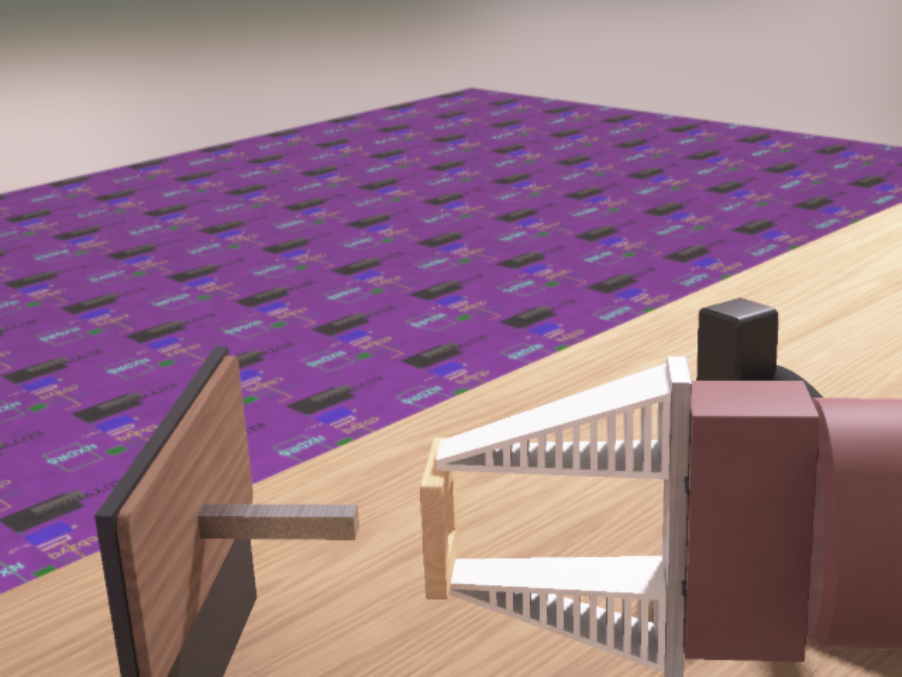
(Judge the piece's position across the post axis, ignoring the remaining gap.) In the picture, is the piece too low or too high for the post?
It's too high in the picture.

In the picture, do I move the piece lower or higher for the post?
Move it lower in the picture.

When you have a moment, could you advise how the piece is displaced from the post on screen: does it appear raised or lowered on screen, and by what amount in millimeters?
Raised, 2.0 mm
